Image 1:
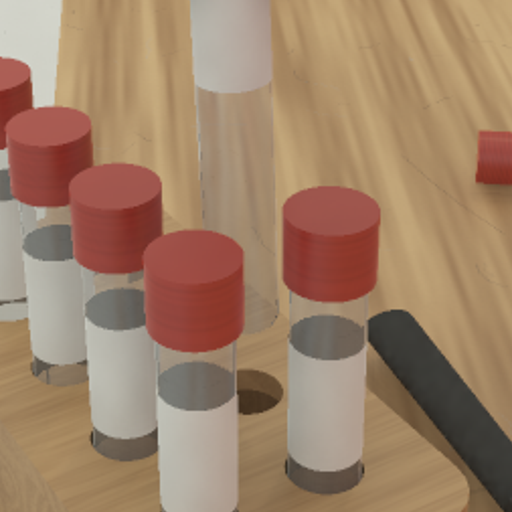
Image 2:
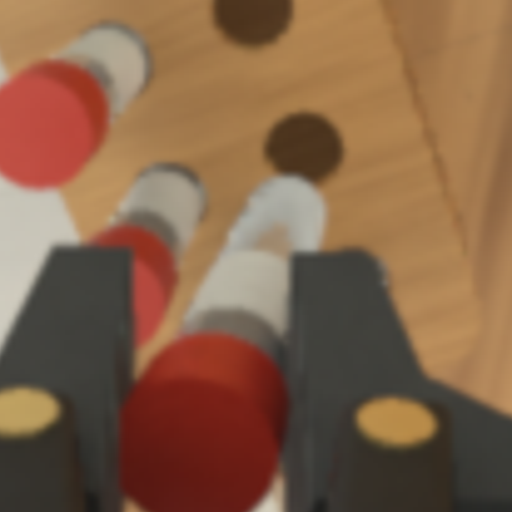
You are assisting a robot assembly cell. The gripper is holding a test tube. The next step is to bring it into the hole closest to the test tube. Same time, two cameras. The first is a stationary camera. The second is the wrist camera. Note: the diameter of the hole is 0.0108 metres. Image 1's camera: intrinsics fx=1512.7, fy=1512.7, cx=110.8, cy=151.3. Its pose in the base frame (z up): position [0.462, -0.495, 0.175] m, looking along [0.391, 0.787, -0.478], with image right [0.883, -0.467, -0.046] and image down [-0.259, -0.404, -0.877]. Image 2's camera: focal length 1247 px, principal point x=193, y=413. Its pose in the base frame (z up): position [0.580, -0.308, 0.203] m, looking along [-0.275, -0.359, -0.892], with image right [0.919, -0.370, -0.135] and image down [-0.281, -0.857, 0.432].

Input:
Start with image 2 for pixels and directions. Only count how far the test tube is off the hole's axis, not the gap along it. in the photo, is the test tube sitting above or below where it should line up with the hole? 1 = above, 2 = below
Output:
2
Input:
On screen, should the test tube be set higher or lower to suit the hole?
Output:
higher
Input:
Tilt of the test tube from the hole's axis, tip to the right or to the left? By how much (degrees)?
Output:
1.2 degrees right
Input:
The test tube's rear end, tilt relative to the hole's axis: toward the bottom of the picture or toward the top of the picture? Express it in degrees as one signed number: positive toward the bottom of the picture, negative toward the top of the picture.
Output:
-3.3
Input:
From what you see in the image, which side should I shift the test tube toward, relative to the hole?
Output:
The right
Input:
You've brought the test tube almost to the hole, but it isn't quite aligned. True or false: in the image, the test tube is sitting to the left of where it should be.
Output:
True
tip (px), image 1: x=243, y=317
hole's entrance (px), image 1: x=246, y=391
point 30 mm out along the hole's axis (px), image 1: x=245, y=216
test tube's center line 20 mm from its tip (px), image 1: x=237, y=190
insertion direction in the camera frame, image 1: [0.05, 0.88, 0.48]
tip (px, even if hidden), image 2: x=286, y=214
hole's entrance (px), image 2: x=303, y=151
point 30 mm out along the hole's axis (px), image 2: x=288, y=215
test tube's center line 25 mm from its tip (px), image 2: x=265, y=268
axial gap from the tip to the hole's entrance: 16.1 mm
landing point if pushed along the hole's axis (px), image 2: x=294, y=180
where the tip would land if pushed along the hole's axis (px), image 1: x=243, y=409
